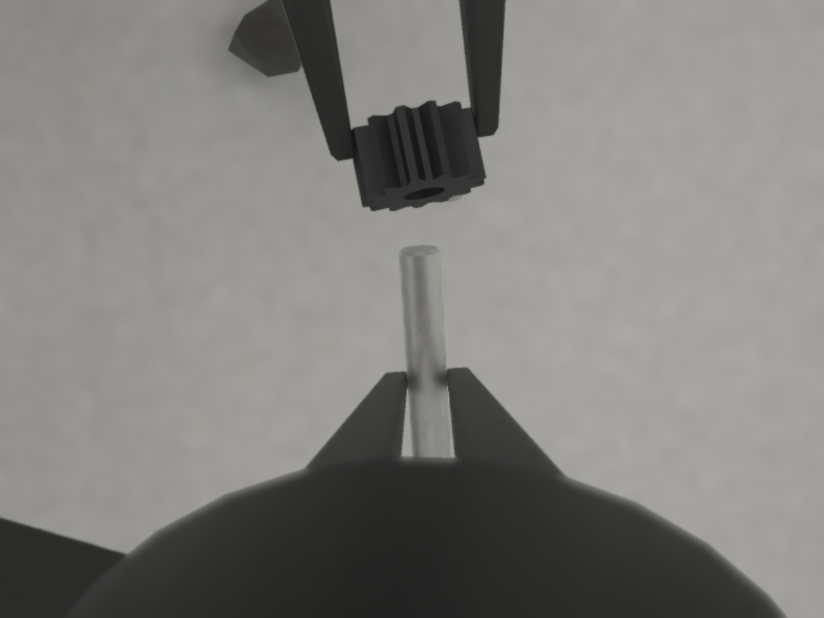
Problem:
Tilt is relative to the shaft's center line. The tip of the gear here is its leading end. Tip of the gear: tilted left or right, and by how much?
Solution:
Right by 8°
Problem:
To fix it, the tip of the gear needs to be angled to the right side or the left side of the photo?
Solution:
It needs to be angled to the left side.
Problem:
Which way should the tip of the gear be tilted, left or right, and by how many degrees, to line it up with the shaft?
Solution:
Left, 8 degrees
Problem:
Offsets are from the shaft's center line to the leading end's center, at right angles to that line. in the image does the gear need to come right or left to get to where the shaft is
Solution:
left
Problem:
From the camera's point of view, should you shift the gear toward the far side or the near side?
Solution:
The near side
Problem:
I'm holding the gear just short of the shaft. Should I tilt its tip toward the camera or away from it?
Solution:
Away from the camera.
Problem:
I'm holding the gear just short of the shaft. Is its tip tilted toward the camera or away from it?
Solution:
Toward the camera.
